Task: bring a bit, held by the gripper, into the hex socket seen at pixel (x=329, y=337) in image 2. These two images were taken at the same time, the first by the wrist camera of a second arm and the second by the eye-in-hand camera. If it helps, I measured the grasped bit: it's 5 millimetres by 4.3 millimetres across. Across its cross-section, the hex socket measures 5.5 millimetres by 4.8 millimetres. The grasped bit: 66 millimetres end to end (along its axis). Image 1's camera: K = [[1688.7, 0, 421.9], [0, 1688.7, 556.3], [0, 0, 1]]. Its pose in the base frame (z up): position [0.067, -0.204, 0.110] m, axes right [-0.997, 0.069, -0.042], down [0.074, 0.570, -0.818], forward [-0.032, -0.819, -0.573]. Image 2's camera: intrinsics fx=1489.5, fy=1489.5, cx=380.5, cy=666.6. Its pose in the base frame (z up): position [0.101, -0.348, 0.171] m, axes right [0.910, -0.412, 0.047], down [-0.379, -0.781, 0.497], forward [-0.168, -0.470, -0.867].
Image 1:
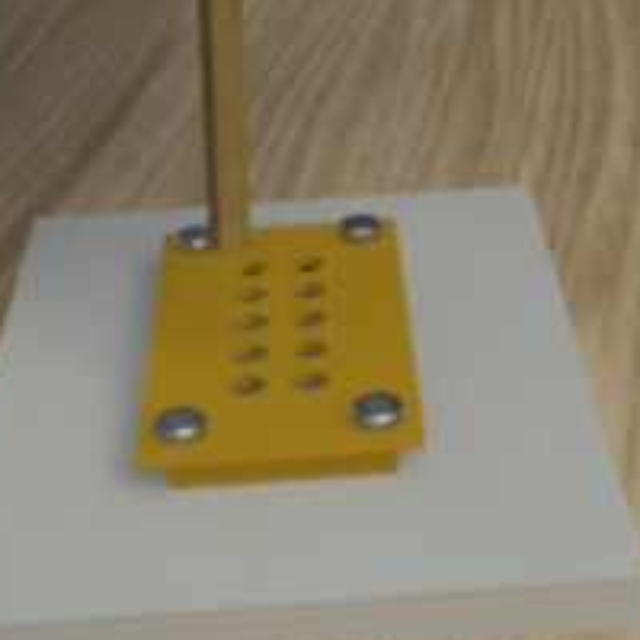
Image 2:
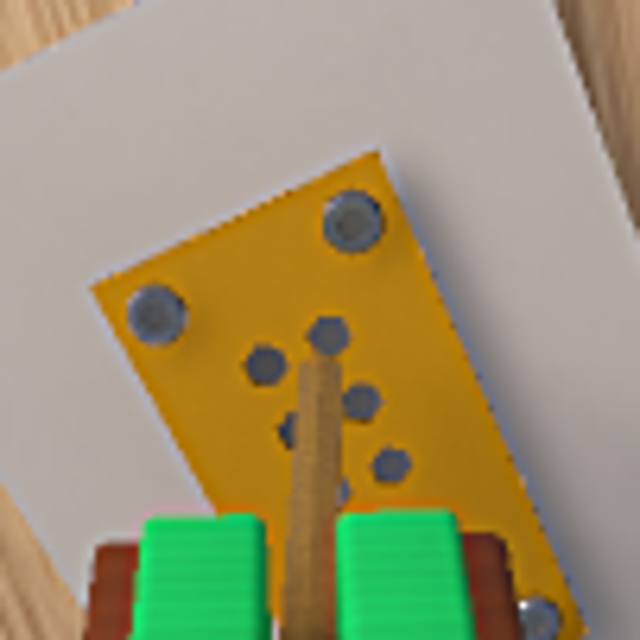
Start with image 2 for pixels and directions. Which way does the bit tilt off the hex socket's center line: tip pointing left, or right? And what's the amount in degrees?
2° right
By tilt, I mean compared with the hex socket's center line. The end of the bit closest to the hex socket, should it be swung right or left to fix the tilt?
It should be swung left.
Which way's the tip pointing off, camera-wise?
Toward the camera.
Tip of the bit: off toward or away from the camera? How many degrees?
Toward, 6°
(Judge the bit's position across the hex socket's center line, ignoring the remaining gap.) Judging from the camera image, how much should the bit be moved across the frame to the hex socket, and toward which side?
1 mm toward the right
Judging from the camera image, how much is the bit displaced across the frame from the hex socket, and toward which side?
1 mm toward the left
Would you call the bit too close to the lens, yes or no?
Yes
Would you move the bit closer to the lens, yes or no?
No
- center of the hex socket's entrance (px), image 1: (247, 385)
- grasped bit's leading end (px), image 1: (230, 249)
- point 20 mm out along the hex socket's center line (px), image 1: (230, 241)
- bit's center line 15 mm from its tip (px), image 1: (225, 125)
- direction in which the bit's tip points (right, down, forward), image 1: [-0.02, 0.86, 0.51]
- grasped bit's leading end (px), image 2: (320, 373)
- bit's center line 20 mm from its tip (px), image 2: (316, 466)
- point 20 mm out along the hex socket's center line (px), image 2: (332, 397)
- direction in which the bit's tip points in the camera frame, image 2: [-0.02, -0.58, 0.81]
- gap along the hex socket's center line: 20 mm
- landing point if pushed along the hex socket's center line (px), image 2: (318, 315)
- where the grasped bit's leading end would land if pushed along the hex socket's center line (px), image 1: (247, 396)
